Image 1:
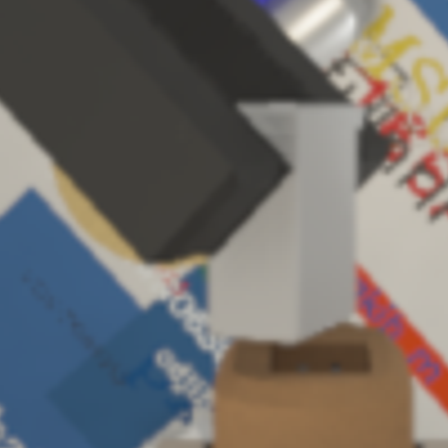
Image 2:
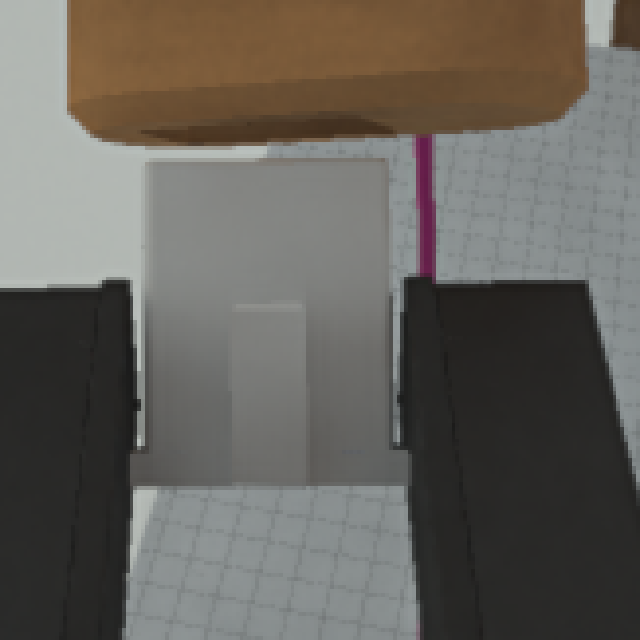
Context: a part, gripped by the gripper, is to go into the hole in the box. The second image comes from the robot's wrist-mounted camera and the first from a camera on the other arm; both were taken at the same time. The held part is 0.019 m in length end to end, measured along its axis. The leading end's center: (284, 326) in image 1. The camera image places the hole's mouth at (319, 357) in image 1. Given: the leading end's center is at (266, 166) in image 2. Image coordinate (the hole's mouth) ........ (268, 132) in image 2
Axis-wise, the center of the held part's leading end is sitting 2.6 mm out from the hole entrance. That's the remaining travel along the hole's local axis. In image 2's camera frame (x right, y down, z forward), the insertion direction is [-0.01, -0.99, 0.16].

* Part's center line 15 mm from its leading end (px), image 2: (269, 408)
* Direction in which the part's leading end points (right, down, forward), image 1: [0.00, 0.99, 0.11]
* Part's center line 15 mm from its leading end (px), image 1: (284, 157)
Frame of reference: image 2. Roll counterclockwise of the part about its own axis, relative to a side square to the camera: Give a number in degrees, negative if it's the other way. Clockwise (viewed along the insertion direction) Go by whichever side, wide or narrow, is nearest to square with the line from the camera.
0
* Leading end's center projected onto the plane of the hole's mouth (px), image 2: (265, 125)
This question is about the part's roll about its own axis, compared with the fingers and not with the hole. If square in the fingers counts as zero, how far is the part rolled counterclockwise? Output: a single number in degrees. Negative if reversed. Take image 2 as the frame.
0
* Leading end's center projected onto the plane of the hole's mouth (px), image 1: (284, 355)
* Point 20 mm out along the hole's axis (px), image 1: (319, 130)
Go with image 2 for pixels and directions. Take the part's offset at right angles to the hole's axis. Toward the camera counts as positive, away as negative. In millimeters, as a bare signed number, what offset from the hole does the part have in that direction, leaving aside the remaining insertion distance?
3.2
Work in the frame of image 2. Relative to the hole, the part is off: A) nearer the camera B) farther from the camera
A
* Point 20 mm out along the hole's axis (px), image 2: (272, 445)
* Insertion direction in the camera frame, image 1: [0.00, 0.99, 0.10]
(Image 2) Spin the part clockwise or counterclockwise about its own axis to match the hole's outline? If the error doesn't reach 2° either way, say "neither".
Counterclockwise
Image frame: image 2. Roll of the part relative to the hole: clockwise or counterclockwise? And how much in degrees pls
Clockwise, 21°
